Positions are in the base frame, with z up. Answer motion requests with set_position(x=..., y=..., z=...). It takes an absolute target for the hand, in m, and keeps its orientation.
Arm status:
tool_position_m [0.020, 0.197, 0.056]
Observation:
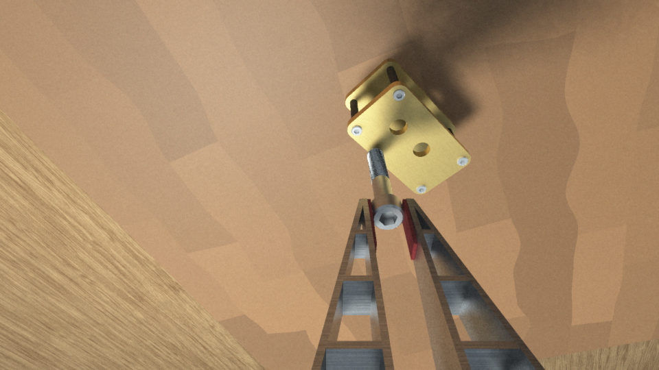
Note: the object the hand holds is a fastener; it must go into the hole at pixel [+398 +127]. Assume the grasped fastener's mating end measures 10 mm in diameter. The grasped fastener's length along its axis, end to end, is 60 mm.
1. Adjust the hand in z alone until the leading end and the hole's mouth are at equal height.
set_position(x=0.020, y=0.197, z=0.054)
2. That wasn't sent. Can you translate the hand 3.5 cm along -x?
set_position(x=-0.015, y=0.197, z=0.056)
